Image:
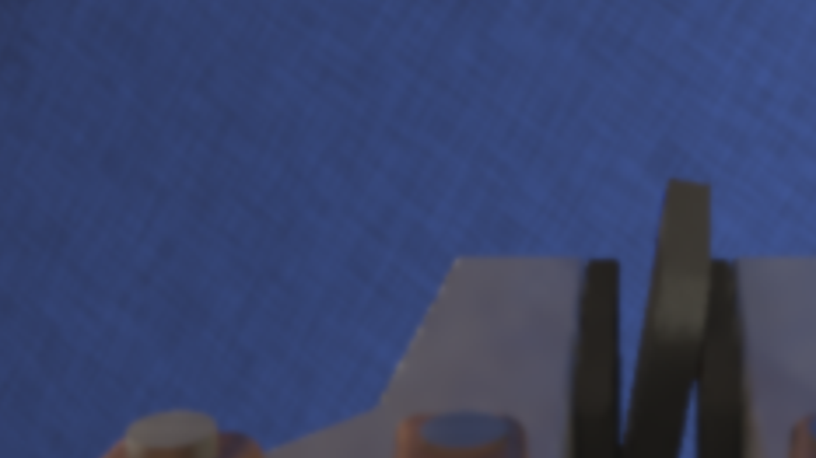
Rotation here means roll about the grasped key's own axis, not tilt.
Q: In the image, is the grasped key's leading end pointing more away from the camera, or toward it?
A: away
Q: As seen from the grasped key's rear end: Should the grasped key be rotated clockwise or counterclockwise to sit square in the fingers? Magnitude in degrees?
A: counterclockwise, 9 deg
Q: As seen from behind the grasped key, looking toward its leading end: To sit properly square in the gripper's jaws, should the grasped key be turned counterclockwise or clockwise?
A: counterclockwise
